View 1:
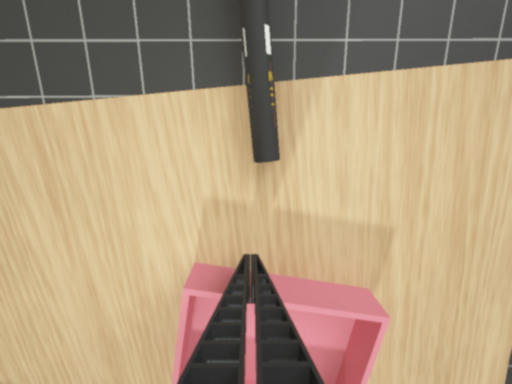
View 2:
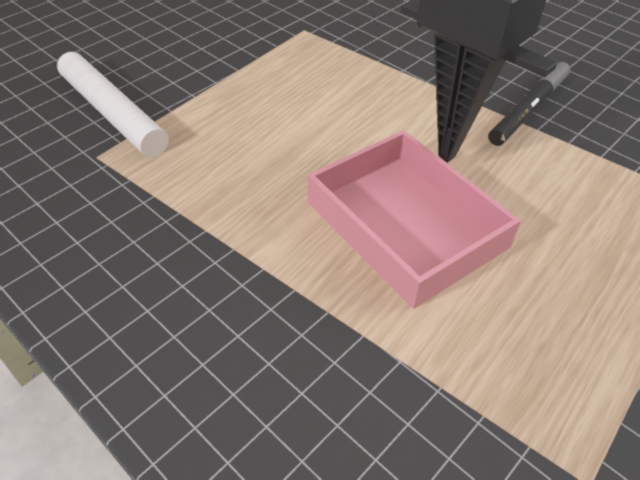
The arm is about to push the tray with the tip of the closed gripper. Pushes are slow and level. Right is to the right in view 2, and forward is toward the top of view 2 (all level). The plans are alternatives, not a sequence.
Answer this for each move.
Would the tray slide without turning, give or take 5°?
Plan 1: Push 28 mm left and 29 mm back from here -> No
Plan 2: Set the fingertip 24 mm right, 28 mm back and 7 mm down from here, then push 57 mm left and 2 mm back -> No
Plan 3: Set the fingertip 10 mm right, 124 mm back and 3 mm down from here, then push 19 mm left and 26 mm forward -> Yes
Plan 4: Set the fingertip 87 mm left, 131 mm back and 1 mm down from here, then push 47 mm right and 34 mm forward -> No
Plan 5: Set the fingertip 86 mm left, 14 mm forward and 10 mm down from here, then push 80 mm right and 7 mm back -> No
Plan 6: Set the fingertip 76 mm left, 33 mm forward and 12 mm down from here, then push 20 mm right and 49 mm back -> Yes
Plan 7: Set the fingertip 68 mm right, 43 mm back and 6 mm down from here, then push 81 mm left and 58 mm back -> No
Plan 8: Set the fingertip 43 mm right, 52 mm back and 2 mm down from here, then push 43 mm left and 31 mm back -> No
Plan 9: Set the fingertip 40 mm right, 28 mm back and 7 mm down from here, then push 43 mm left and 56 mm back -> No
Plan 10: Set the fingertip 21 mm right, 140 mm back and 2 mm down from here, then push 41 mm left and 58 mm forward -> Yes
